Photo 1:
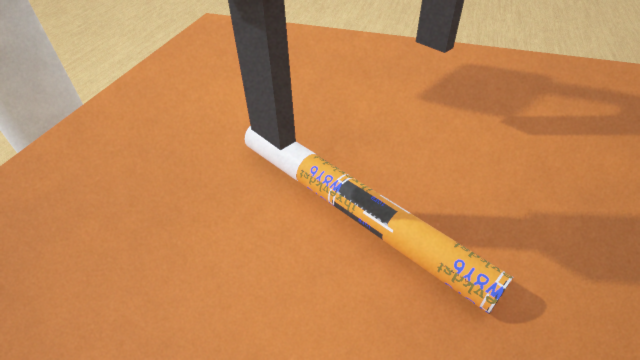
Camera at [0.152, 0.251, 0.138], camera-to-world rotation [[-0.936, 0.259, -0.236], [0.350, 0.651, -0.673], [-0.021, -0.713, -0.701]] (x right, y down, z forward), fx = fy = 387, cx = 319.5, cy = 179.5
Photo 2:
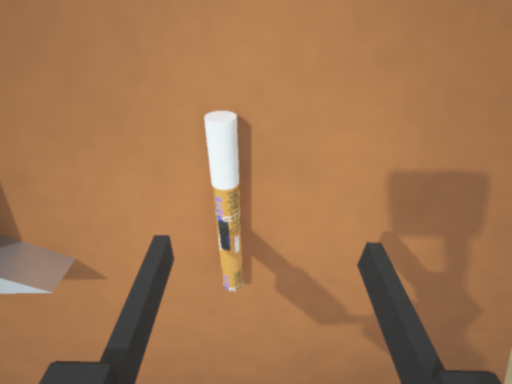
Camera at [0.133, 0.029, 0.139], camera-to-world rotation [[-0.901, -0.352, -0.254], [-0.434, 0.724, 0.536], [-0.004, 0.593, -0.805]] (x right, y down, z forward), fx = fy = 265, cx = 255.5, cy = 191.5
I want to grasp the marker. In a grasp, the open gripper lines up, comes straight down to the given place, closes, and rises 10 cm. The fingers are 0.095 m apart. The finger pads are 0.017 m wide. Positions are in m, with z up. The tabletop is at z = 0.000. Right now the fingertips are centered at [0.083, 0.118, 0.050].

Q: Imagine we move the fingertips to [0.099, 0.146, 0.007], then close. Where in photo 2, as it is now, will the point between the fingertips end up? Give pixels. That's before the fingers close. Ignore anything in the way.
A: [225, 219]

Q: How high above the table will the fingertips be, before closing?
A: 0.007 m

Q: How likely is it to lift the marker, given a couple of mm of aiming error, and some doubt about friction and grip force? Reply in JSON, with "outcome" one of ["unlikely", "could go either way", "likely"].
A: {"outcome": "likely"}

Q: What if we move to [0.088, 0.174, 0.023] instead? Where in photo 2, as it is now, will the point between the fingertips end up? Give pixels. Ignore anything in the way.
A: [223, 267]

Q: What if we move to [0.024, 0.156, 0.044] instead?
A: [321, 305]

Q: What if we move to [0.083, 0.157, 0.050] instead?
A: [237, 291]

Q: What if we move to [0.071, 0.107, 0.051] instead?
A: [302, 245]

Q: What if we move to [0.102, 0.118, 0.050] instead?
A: [233, 239]

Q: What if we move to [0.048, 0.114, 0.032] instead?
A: [324, 240]

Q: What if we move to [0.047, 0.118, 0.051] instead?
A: [327, 272]

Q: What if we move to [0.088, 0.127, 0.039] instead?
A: [251, 242]
